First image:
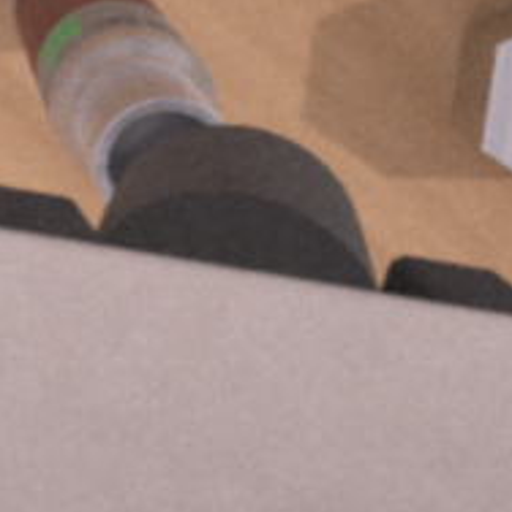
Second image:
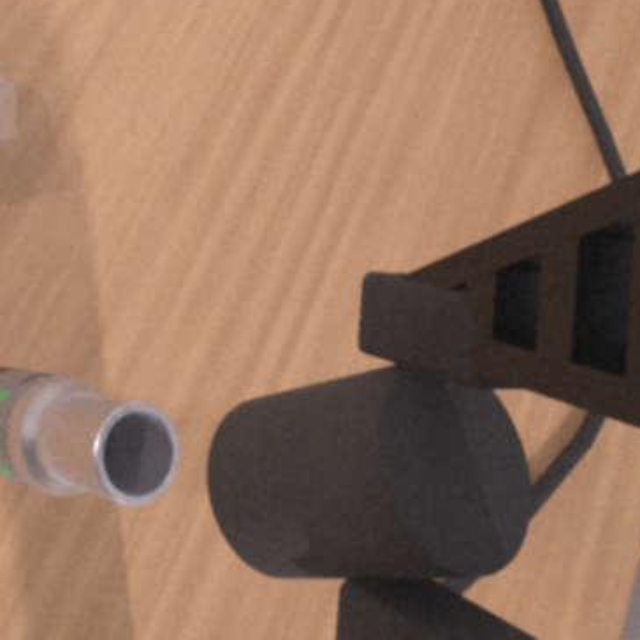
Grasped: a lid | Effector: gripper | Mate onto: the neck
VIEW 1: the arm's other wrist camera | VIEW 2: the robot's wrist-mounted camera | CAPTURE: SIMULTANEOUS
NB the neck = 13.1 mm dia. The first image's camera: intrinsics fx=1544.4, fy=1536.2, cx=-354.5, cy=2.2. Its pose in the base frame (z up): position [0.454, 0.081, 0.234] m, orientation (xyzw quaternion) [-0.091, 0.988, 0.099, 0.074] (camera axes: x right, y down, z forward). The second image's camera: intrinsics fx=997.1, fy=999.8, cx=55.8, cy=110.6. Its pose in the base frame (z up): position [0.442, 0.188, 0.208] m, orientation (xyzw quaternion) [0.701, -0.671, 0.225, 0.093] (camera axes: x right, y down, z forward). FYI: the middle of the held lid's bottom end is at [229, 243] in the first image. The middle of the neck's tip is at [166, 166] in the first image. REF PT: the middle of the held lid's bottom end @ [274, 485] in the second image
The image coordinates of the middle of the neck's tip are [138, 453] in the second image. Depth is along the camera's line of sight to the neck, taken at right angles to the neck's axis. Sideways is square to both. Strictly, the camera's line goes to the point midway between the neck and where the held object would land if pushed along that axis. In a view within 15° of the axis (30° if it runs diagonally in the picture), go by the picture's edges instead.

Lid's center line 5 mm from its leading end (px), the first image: [228, 259]
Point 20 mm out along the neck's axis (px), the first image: [207, 236]
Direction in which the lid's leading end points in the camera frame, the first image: [0.37, -0.09, 0.93]
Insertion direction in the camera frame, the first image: [0.16, -0.18, 0.97]
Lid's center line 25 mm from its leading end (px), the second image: [454, 462]
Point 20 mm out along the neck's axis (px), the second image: [228, 476]
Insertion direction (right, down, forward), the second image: [-0.44, 0.17, 0.88]
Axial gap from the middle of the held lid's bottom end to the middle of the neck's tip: 26.2 mm
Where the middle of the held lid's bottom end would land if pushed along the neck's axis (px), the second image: [149, 453]
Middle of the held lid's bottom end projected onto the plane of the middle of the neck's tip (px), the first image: [172, 149]
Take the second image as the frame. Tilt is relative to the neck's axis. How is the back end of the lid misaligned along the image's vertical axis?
Tilted up
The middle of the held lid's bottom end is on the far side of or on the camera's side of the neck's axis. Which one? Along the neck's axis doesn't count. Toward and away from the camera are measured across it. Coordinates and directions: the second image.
Far side
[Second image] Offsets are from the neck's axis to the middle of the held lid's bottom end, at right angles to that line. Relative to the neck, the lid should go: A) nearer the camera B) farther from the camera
A
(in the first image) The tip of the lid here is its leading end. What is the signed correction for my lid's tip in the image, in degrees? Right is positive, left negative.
-8°
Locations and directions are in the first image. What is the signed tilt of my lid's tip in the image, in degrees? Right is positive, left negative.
8°
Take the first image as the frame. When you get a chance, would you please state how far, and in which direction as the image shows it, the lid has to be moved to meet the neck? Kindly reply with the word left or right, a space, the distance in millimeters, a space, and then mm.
left 1.2 mm
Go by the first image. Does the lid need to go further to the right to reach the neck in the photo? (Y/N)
N
